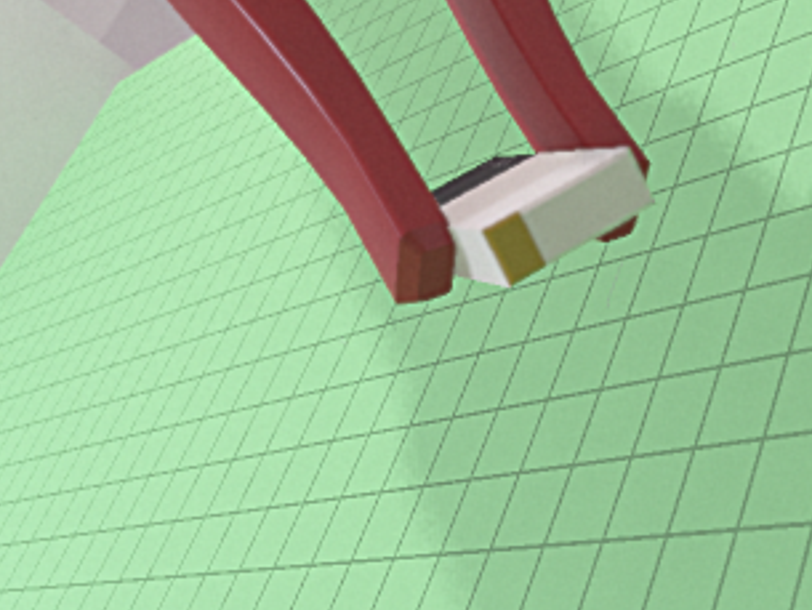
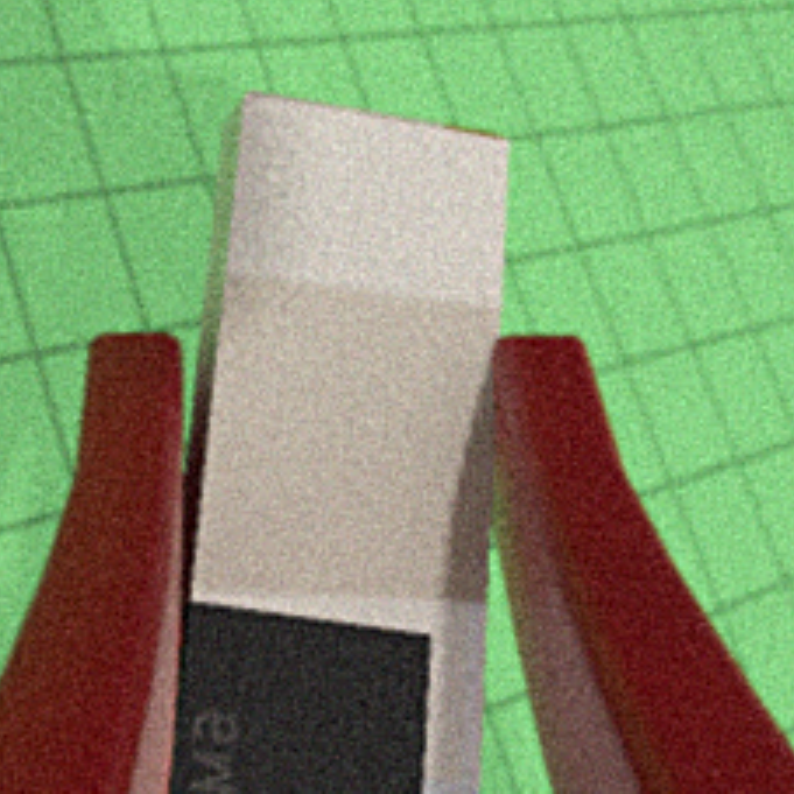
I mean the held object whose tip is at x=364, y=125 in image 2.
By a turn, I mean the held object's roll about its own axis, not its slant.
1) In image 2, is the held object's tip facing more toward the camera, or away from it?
Away

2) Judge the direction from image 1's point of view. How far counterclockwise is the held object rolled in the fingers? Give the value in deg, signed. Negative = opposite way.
12.3

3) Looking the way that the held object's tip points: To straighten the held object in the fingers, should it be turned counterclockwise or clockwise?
Counterclockwise
